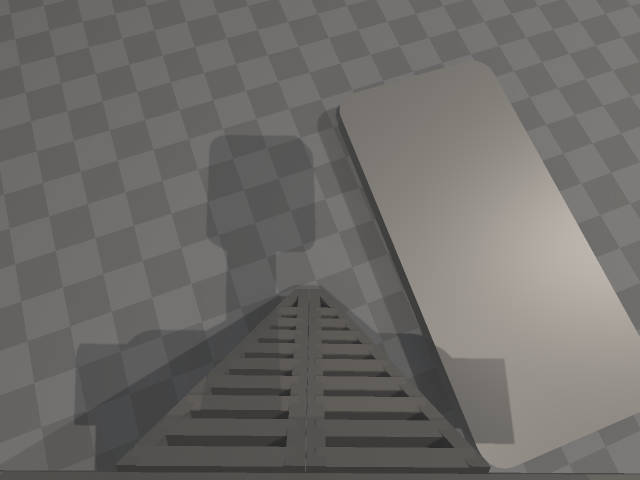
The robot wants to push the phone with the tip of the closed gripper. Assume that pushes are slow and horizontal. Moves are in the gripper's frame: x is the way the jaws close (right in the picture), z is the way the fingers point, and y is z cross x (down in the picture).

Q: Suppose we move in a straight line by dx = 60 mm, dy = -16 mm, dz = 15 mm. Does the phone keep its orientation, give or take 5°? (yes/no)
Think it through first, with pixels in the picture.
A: The push goes from [309, 296] to [474, 238].
In the picture, it goes mostly right.
The center of mass is at [481, 236].
The push's line passes through the center of mass.
Pushing right, through the center of mass, slides it with almost no turn.
Answer: yes

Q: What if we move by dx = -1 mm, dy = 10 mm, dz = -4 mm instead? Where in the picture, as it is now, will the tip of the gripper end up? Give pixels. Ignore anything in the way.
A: [304, 325]

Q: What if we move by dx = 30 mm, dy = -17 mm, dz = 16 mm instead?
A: [393, 234]

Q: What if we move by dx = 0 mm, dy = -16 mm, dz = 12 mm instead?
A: [310, 240]
